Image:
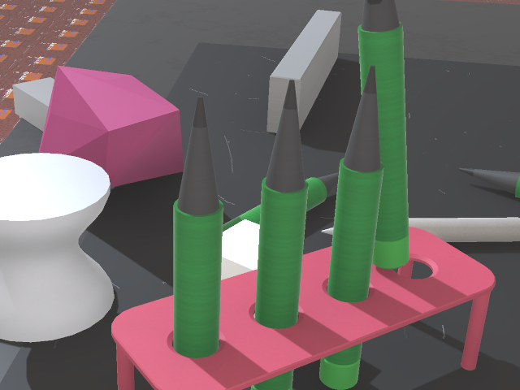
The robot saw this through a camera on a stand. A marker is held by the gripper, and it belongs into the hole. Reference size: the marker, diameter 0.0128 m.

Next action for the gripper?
Swing the marker's top 8° right, pivoting on its leading end. Move the marker 7.7 mm right and 2.5 mm away from the camera. Then push it straight in.
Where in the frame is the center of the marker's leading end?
[389, 260]
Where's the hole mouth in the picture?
[412, 265]
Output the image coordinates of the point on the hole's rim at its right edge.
[433, 269]
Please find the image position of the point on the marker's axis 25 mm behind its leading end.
[387, 192]
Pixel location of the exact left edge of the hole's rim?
[392, 262]
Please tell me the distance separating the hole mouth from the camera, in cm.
28.8 cm
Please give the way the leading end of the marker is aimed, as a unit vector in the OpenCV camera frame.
[0.11, 0.89, 0.44]
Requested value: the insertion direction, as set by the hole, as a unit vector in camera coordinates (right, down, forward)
[-0.04, 0.89, 0.45]
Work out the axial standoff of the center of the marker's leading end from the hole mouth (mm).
2.1
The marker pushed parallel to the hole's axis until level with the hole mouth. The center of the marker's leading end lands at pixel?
[389, 266]
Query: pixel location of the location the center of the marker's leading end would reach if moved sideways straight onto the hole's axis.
[413, 260]
